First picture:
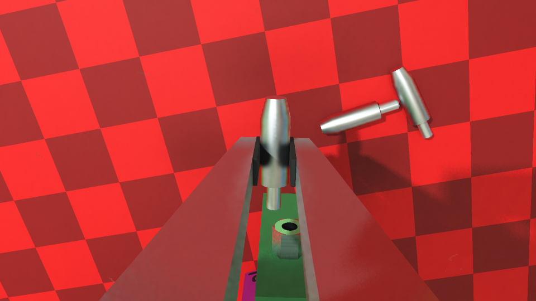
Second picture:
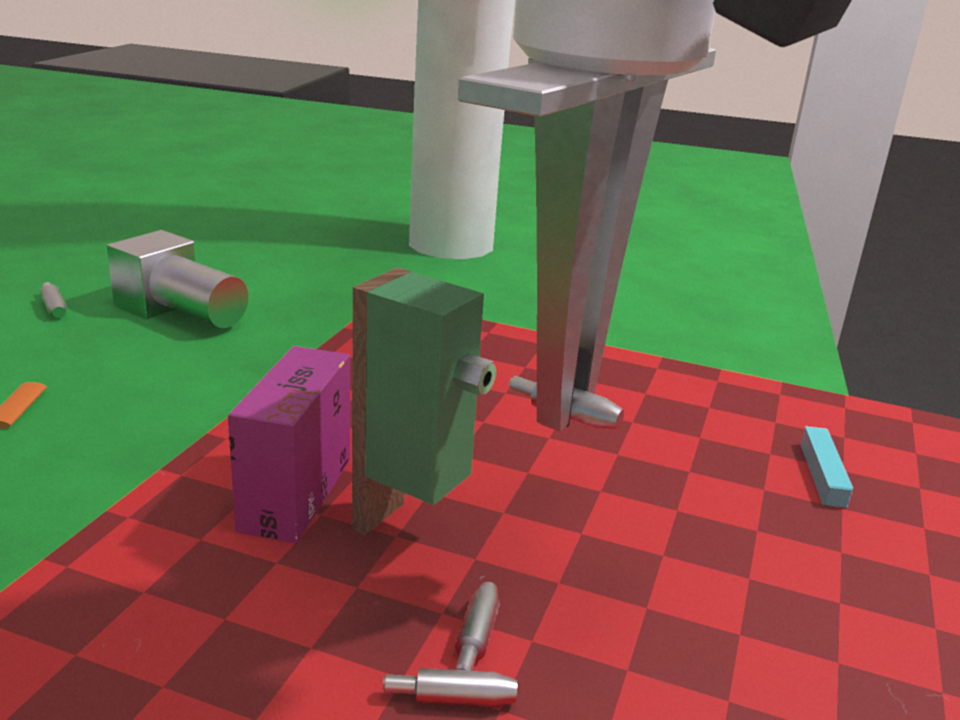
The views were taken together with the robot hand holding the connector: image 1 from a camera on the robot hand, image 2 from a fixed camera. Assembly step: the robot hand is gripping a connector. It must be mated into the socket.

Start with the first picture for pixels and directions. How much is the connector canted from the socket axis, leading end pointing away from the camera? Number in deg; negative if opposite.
0.0
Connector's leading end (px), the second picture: [511, 382]

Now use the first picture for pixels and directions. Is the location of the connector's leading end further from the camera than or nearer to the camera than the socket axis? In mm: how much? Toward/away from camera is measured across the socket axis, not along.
Further, 1.7 mm

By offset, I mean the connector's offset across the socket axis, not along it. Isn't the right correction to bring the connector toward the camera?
Yes

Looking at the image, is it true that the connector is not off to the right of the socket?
Yes

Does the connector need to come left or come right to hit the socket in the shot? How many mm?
Right, 6.3 mm
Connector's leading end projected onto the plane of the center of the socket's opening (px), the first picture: [273, 223]
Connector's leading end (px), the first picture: [273, 208]
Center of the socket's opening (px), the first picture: [289, 226]
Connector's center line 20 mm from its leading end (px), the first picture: [274, 159]
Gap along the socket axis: 6.5 mm
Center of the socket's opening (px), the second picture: [487, 378]
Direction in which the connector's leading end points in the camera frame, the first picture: [-0.01, 0.94, 0.33]
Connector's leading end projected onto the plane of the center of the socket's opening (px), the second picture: [496, 377]
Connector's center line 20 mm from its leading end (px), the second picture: [560, 399]
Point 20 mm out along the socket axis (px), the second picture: [536, 395]
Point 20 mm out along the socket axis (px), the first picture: [291, 178]

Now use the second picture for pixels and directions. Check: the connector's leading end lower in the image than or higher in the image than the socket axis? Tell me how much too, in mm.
Higher, 1.6 mm

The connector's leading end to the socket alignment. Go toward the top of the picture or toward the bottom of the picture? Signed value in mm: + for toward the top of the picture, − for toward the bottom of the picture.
-1.6
